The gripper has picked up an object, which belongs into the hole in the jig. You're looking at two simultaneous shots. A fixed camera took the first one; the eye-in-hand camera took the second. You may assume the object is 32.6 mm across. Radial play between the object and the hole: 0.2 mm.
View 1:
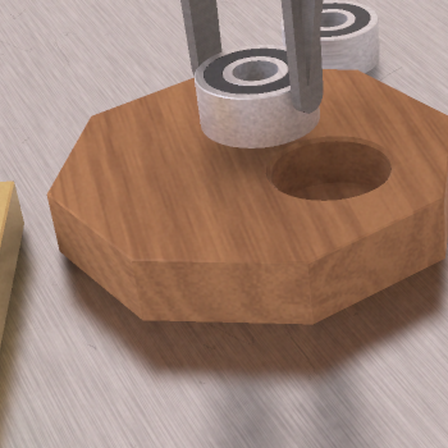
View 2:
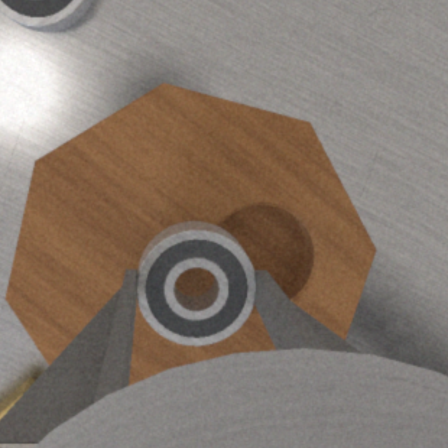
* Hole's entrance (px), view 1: (330,167)
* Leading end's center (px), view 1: (260,119)
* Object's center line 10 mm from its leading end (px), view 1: (256,85)
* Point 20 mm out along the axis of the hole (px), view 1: (325,99)
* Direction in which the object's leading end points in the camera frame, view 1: [0.05, 0.78, 0.62]
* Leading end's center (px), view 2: (193,276)
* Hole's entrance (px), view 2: (261,259)
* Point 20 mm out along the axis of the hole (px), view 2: (272,275)
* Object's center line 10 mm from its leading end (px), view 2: (195,285)
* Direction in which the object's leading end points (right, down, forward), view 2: [0.01, -0.23, 0.97]
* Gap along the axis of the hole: 10.0 mm
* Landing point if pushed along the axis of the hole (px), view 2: (191,267)
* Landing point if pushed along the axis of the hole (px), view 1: (264,151)
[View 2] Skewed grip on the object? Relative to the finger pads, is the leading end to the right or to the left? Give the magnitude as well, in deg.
0°
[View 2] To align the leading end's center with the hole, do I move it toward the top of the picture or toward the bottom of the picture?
Up
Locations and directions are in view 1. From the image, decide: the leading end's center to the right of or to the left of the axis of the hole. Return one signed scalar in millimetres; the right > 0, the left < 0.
-17.7
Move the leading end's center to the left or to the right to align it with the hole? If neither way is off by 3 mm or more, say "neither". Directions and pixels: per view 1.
Right
